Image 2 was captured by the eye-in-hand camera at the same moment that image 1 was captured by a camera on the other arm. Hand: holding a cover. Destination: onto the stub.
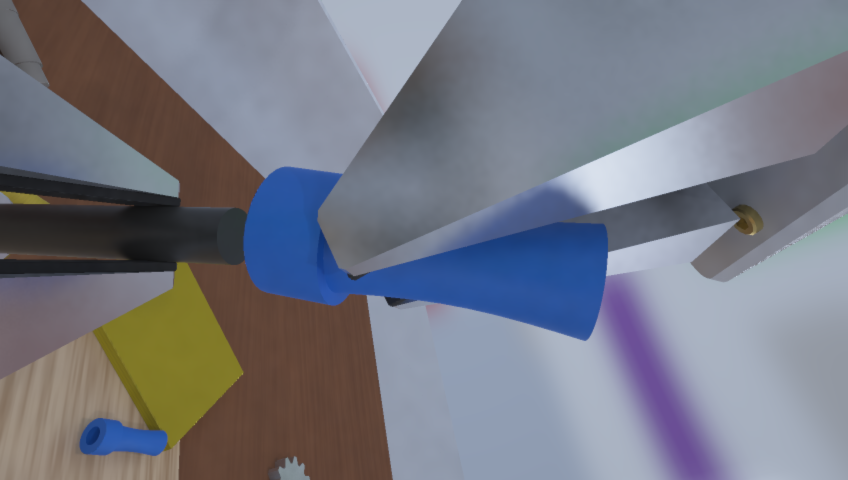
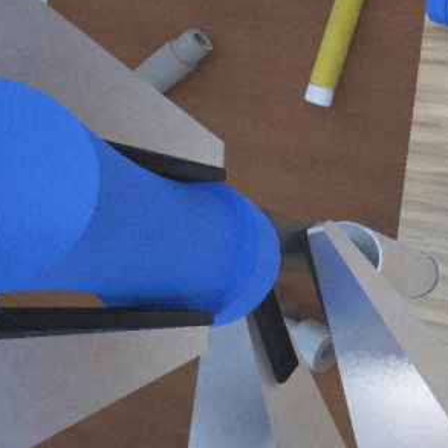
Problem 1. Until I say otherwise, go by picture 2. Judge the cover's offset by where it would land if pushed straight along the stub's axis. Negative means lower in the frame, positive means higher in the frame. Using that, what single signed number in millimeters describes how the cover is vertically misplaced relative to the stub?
-4.3 mm
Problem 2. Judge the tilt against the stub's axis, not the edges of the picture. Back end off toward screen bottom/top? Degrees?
Toward screen top, 4°
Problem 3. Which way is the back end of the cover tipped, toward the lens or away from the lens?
Toward the lens
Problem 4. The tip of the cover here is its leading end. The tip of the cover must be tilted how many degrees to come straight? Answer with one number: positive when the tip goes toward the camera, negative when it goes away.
+6°
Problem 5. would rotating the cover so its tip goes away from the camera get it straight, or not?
no
